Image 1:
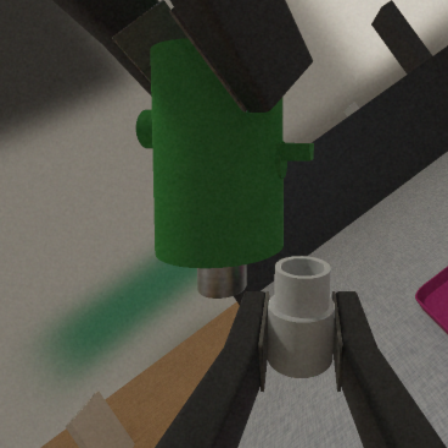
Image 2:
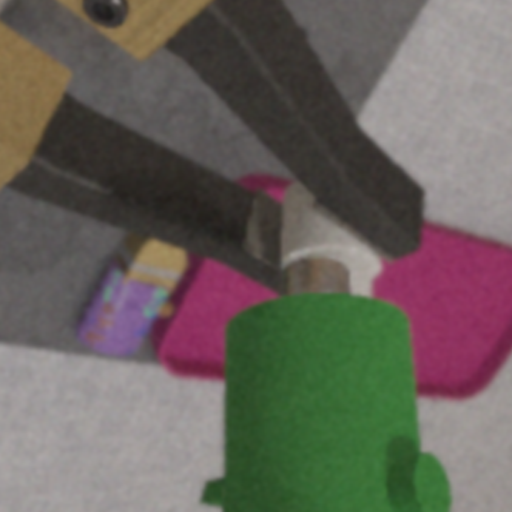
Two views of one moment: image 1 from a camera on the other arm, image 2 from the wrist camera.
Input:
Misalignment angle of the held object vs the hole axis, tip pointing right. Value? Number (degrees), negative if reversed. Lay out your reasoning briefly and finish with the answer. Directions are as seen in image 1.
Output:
Tip at [222, 288]
30 mm back along its center line: [220, 139]
If it were straight, that would be at [224, 139]
The difference has a component of 4.9 px left
At about 5.15 px/mm, that's 4.9 / 5.15 = 1.0 mm
Its tail end leans asin(1.0 / 30) = 2° that way, so its tip points right
Answer: 2
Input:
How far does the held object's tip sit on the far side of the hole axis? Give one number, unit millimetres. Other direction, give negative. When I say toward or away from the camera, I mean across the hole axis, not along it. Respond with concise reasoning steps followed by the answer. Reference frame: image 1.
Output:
Image 1: tip at [222, 288], hole at [302, 266]
Image 2: tip at [315, 271], hole at [330, 321]
Let g be the gap along the axis, d the offset away from image 1's camera, and s the offset to the right in image 1
s ≈ -18.0 mm
In image 1 it looks -4.8 mm out along the axis: 0.92 g + 0.38 d + 0.04 s = -4.8
In image 2 it looks -2.2 mm across the axis (right is positive): 0.78 d - 0.63 s = -2.2
Solving: g = 2.7 mm, d = -17.4 mm
Answer: -17.4
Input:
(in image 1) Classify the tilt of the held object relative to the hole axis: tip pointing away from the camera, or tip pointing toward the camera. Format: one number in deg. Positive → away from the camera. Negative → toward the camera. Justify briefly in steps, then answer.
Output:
If it were straight, the held object would be seen about 65° from end-on
It's seen about 67° from end-on
Its tail end leans 67 - 65 = 2° away from the camera, so its tip points toward the camera
Answer: -2
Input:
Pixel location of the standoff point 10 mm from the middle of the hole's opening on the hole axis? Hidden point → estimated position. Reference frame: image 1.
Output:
[304, 228]
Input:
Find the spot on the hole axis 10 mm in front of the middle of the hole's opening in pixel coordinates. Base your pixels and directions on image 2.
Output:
[329, 378]
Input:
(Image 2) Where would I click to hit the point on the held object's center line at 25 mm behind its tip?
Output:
[322, 450]
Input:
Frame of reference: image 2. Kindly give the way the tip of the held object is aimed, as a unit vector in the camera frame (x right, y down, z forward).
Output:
[-0.05, -0.88, 0.47]
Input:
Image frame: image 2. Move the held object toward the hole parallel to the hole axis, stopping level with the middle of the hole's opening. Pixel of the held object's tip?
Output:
[315, 254]
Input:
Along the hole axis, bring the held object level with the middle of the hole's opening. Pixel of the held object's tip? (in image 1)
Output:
[222, 301]
